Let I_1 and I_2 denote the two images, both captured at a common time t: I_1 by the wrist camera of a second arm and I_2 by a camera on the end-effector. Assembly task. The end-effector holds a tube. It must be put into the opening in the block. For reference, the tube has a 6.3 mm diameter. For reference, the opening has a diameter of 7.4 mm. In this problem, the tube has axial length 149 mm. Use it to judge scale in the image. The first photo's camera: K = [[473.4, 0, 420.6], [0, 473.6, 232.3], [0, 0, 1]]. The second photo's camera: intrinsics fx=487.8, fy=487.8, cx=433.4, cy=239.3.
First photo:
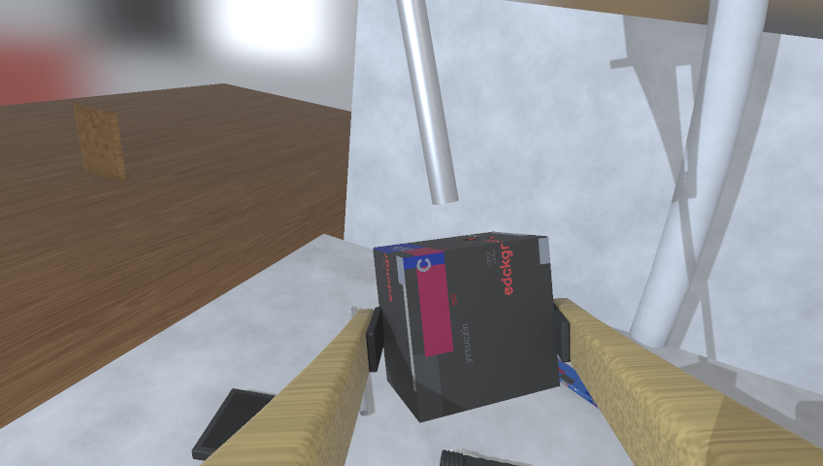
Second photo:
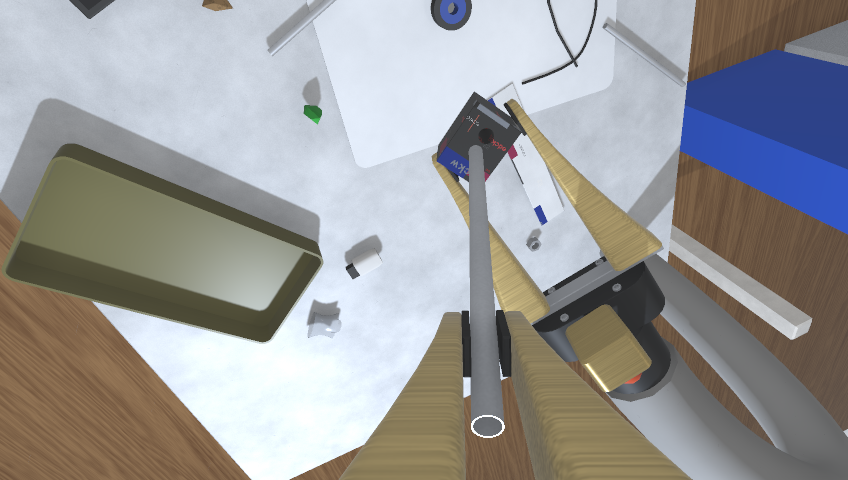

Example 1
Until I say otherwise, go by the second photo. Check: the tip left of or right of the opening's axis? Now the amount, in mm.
Left, 5 mm

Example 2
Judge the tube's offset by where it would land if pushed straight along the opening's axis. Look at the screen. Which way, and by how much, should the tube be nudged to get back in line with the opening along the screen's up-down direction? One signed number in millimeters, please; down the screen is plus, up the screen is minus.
-5 mm

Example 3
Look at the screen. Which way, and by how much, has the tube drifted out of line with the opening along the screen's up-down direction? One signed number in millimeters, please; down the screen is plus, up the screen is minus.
+5 mm

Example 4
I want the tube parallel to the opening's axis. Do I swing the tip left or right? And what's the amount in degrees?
Left, 1°

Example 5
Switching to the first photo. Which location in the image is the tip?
[445, 202]

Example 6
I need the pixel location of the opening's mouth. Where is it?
[479, 238]

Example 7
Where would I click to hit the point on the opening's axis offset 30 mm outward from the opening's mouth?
[467, 110]

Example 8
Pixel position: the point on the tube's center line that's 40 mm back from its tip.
[414, 24]

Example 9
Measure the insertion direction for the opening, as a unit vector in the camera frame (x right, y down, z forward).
[0.10, 0.99, 0.08]

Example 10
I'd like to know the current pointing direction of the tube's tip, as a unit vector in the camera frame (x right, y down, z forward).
[0.18, 0.97, 0.14]

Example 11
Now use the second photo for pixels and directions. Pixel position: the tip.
[475, 151]

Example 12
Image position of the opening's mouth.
[486, 136]

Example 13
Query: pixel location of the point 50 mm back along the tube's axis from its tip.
[477, 199]

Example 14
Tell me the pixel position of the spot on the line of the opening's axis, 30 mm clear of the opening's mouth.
[490, 152]

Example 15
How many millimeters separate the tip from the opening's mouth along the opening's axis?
9 mm

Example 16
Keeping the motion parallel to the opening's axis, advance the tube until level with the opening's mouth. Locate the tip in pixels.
[474, 146]

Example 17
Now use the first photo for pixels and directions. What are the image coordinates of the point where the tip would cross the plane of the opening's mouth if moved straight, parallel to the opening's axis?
[449, 242]

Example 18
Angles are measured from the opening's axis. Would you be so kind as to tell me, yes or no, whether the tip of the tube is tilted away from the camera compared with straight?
Yes
